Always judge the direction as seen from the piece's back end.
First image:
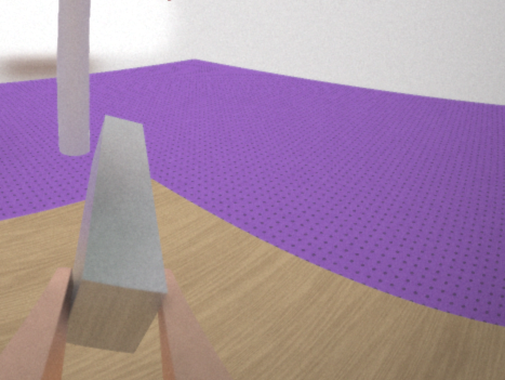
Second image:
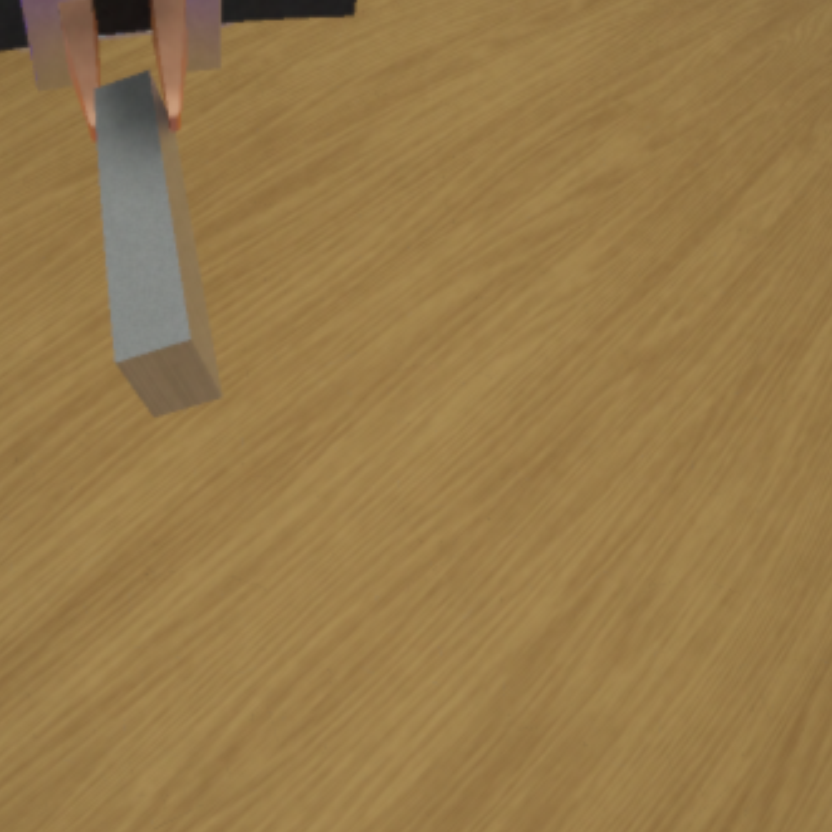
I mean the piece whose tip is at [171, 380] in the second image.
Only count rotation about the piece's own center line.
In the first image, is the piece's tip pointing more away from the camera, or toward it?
away

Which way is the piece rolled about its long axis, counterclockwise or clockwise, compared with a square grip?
clockwise
